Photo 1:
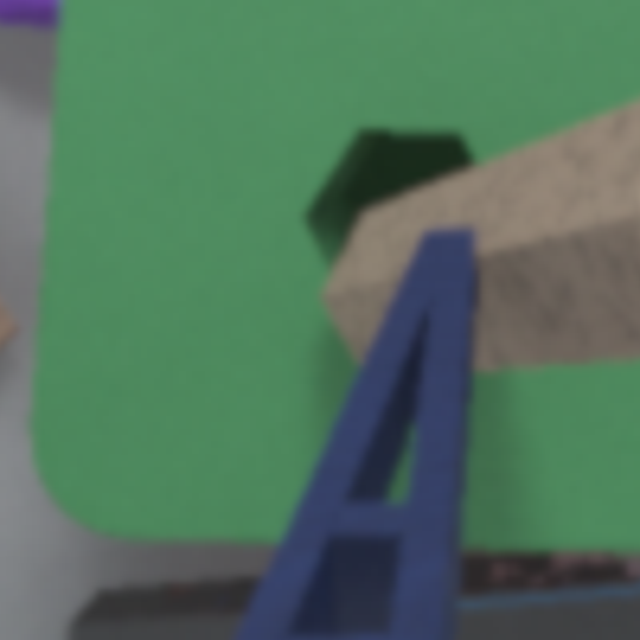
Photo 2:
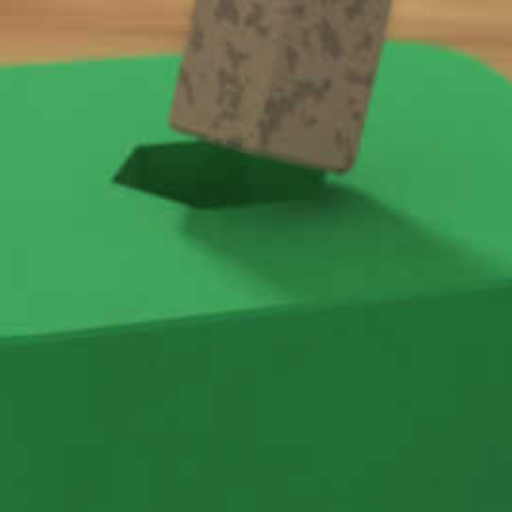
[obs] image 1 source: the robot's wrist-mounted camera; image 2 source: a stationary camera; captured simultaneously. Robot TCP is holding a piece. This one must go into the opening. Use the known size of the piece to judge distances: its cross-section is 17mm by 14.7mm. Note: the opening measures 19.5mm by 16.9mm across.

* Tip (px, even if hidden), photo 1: (410, 292)
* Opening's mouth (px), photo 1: (405, 220)
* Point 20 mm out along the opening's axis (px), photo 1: (383, 242)
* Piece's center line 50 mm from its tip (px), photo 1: (569, 256)
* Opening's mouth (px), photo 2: (223, 171)
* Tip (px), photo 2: (261, 152)
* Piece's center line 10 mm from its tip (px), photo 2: (289, 30)
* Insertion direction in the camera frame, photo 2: [-0.07, 0.88, 0.46]
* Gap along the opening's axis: 3.6 mm
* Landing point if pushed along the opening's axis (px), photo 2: (261, 194)
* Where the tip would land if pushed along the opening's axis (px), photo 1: (413, 287)
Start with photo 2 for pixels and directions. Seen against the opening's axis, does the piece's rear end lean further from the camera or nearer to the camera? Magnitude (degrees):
Further, 15.9°
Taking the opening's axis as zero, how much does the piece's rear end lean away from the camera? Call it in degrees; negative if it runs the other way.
15.9
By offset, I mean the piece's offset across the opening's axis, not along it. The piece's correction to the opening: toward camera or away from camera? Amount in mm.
Away from camera, 5.5 mm.
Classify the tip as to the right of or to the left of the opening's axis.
Right
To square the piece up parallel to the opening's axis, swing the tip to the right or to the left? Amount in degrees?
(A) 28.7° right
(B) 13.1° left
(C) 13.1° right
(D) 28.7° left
C
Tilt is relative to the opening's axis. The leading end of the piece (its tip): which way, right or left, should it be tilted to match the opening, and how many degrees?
Right, 13.1°
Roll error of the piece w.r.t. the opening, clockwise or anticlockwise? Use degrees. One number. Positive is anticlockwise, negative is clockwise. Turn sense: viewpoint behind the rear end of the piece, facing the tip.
3.7
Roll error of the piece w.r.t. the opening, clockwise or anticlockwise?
Anticlockwise
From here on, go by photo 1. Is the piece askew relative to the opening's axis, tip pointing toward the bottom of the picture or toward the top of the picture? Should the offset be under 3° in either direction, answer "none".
Down
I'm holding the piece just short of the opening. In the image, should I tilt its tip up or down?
Up
